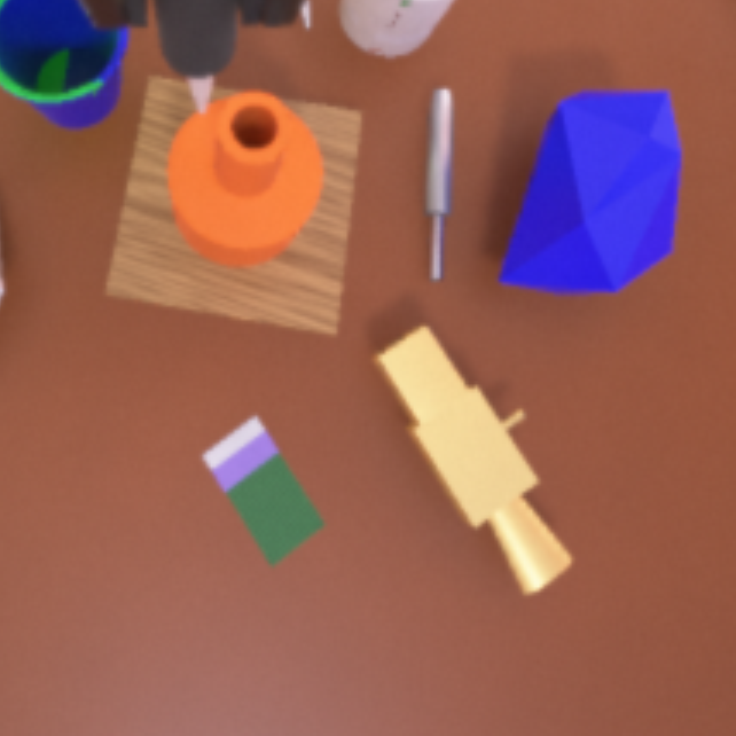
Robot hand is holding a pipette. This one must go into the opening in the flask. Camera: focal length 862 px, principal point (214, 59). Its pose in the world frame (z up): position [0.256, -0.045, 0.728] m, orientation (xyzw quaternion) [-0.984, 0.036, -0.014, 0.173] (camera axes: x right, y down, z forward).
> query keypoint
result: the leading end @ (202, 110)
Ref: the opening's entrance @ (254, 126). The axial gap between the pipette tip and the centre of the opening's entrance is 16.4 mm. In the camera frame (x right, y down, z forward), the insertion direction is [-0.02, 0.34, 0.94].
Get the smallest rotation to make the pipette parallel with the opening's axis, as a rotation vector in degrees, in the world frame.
[0, 1, 0]
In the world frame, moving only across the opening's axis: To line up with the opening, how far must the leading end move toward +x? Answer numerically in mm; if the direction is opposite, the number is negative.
10.3
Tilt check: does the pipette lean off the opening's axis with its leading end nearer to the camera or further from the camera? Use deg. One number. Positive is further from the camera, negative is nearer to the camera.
1
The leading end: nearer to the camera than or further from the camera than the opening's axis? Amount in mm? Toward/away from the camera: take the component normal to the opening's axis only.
2.8 mm nearer
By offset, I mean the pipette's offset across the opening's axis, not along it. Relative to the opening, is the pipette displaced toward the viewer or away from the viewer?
Toward the viewer
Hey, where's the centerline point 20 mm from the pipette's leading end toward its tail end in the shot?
(200, 74)
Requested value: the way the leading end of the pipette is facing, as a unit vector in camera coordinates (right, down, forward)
[0.00, 0.33, 0.94]
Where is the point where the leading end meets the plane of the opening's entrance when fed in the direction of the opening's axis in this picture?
(202, 134)
